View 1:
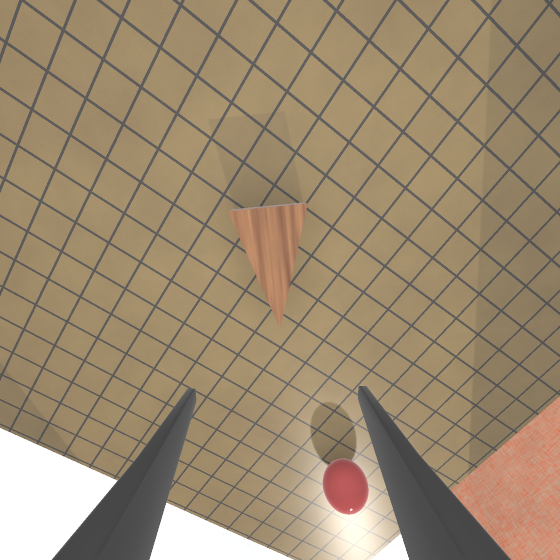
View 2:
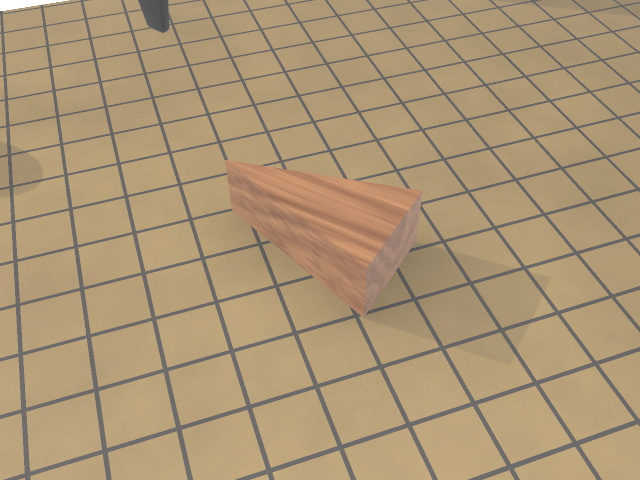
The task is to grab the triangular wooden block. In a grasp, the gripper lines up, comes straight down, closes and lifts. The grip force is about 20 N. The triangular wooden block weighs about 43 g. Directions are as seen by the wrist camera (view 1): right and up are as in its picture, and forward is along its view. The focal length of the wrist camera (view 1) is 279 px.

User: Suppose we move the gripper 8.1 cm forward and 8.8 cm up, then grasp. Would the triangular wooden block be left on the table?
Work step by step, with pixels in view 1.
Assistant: Open fingertips: (229, 226) and (327, 225)
Their height above the table: 1.4 cm
Way in: clear.
The fingers overlap it by 1.8 cm from their tips.
Width at the pads: 4.6 cm
Once gripped, the pads press on it about 15° from head-on.
Weight: about 43 g
Center of mass: (272, 247), 1.5 cm horizontally from the middle of where it's gripped
The pads can hold that.
Answer: No

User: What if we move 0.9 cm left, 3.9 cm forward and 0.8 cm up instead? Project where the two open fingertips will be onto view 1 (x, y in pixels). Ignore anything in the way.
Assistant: (201, 351) and (323, 350)

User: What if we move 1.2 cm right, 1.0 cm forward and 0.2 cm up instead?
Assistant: (227, 381) and (376, 379)

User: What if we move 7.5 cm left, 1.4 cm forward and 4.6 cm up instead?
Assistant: (48, 287) and (195, 285)

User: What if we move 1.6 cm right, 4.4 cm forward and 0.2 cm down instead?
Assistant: (245, 367) and (363, 365)

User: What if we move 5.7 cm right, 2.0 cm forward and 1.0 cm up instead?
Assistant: (322, 357) and (461, 355)

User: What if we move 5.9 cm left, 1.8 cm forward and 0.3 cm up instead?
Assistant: (88, 372) and (230, 370)

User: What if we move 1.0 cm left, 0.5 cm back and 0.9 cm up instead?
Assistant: (168, 377) and (337, 375)

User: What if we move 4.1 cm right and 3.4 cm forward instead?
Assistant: (289, 369) and (414, 367)
